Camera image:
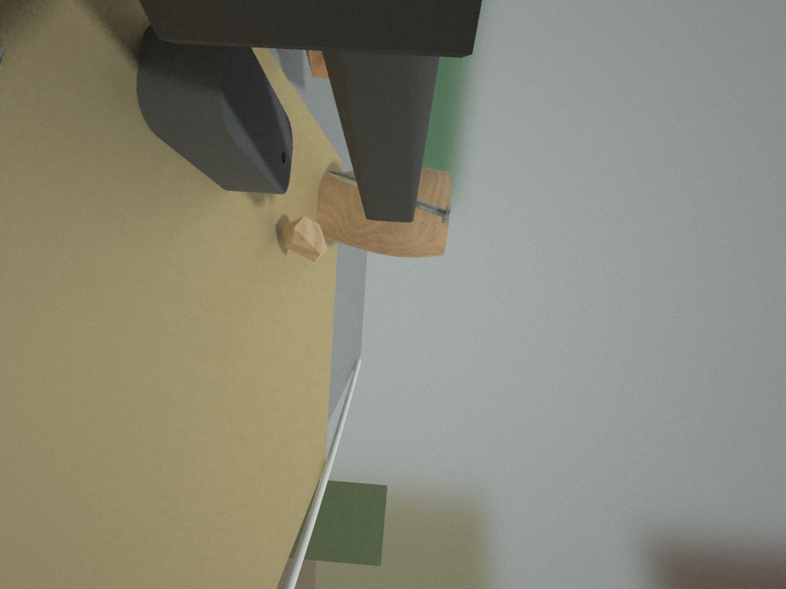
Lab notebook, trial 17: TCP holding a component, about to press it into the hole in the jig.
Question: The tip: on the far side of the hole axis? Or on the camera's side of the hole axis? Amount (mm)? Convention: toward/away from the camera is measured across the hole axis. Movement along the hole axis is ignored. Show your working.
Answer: Tip at (328,171), hole at (283,158)
Gap along the axis ≈ 12.0 mm
Pushed straight in, it lands at (286,168)
Its miss has a component of 2.7 px away from the camera
Scale that way ≈ 1.12 px/mm
Offset = 2.7 / 1.12 = 2.4 mm
So: 2.4 mm to the far side
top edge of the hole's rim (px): (283,152)
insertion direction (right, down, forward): [-1.00, -0.07, 0.03]
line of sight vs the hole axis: 72 deg
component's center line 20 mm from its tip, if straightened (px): (399,176)
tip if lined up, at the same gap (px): (327,160)
